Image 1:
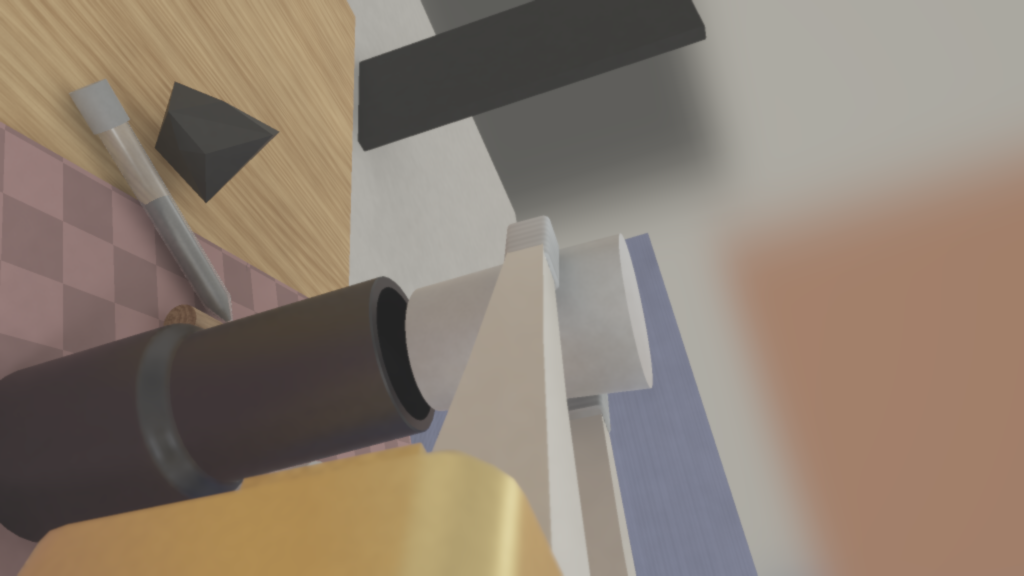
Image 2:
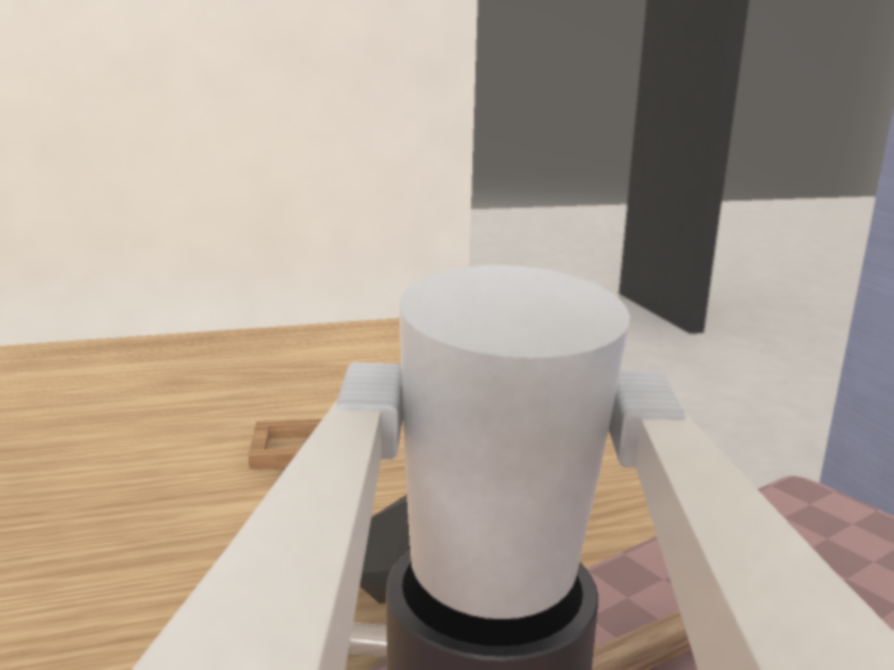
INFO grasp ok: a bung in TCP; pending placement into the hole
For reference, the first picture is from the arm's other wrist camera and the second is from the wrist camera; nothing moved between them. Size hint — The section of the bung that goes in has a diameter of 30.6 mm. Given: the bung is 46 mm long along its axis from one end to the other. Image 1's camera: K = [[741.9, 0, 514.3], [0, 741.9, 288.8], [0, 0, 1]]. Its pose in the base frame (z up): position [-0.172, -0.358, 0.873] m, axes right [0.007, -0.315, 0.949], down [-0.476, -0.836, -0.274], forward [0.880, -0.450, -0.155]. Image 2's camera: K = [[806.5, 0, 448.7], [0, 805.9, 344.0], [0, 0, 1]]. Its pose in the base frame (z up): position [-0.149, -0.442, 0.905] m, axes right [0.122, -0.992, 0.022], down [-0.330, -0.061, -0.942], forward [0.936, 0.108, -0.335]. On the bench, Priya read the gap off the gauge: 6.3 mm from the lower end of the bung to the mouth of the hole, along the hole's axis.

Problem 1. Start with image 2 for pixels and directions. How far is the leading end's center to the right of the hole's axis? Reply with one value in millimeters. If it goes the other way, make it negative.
0.1

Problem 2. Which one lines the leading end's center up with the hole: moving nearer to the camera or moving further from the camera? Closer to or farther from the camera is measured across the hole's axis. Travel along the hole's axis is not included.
further

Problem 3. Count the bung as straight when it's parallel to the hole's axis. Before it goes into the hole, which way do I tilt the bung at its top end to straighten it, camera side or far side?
Far side

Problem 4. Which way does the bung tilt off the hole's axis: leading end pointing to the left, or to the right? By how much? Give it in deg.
left, 1.4°
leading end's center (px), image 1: [432, 348]
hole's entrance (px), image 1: [406, 352]
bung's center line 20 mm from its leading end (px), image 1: [518, 332]
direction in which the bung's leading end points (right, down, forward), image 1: [-0.95, 0.19, 0.24]
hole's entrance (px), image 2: [492, 584]
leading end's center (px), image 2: [493, 556]
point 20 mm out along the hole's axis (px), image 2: [497, 480]
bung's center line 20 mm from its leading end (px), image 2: [501, 456]
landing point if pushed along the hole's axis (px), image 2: [492, 588]
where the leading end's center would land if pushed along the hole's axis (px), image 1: [405, 356]

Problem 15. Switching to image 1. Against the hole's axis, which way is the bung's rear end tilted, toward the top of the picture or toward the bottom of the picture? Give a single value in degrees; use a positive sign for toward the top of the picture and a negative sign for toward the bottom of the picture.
-4.6
